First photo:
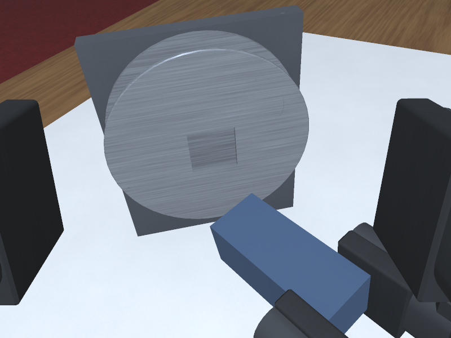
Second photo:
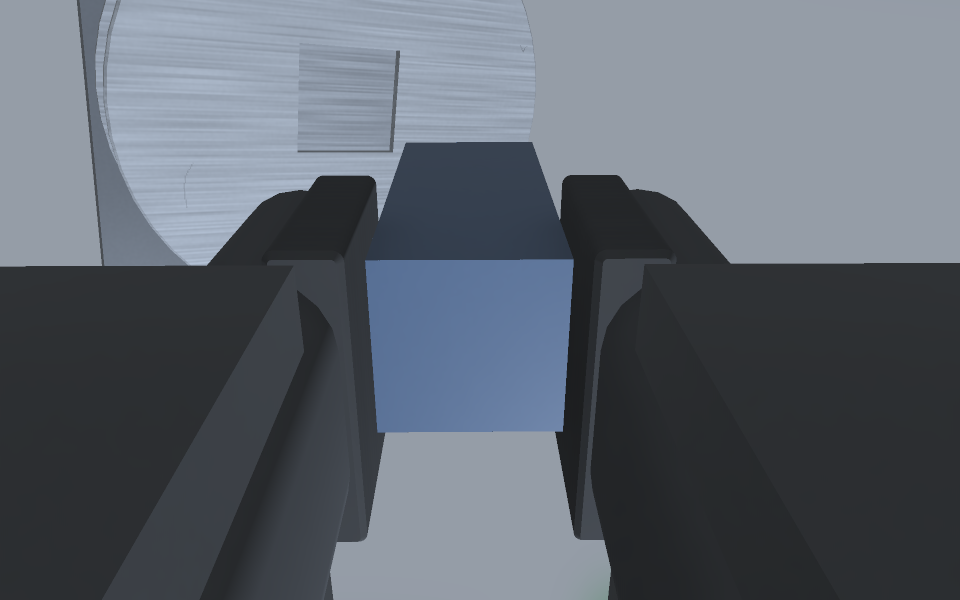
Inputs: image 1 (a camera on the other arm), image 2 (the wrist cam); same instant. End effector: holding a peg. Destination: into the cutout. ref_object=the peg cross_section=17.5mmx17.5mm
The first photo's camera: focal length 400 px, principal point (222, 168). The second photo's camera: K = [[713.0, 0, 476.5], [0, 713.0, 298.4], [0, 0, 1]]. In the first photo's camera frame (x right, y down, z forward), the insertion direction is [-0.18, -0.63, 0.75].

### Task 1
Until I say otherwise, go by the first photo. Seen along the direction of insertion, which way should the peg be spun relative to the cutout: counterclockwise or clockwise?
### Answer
It should be spun clockwise.
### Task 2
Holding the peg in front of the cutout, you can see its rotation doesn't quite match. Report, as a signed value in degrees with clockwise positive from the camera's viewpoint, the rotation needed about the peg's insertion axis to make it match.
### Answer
+7 degrees
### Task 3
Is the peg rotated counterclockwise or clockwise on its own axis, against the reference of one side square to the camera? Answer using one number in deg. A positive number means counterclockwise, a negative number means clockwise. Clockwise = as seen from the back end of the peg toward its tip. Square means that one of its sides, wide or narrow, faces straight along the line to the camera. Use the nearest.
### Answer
-22
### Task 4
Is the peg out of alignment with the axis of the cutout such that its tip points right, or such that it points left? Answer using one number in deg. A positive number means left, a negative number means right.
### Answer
29
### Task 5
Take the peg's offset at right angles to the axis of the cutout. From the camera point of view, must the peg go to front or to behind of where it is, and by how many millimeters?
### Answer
To behind, 5.7 mm
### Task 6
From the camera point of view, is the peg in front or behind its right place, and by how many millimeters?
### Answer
In front, 5.7 mm
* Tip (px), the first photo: (236, 226)
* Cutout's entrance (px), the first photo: (213, 150)
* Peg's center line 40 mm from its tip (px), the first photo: (337, 308)
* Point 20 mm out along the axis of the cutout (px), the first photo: (221, 181)
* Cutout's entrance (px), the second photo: (349, 101)
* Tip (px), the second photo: (469, 202)
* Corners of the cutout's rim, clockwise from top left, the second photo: (299, 43), (400, 50), (393, 152), (297, 152)
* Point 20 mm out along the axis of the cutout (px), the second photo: (391, 122)
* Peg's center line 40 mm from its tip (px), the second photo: (469, 334)
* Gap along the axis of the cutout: 48.5 mm
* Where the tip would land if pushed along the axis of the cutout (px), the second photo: (348, 131)
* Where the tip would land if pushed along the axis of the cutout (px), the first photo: (211, 139)
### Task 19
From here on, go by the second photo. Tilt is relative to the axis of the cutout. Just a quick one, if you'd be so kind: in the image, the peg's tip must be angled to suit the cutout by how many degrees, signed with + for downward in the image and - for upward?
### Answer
+14°
